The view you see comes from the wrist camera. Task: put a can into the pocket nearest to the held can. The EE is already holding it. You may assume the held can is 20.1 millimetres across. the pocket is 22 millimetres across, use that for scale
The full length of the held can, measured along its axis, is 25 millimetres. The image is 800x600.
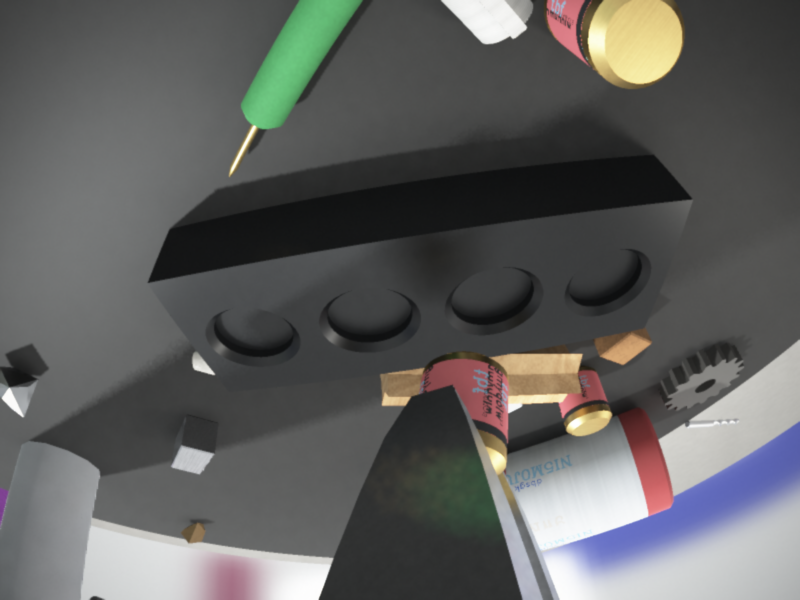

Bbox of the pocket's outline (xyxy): [452, 273, 536, 330]
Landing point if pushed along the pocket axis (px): (454, 316)

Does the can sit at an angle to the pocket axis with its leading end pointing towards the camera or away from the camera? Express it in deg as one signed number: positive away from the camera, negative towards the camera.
7.0
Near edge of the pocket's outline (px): (489, 275)
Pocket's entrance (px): (494, 303)
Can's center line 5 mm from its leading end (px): (464, 390)
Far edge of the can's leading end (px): (470, 391)

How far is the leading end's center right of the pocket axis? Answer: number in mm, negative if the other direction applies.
-10.9

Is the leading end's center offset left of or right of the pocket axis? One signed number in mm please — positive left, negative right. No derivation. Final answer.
10.9
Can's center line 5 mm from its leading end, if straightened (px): (469, 390)

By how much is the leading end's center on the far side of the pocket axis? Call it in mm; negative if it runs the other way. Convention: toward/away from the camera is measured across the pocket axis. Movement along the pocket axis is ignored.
0.9

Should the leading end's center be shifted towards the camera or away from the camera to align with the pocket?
Towards
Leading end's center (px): (465, 372)

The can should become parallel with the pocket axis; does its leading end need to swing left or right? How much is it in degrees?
Left, 12.7°

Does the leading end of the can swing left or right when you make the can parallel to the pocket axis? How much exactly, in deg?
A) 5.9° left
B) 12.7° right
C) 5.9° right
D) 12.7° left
D
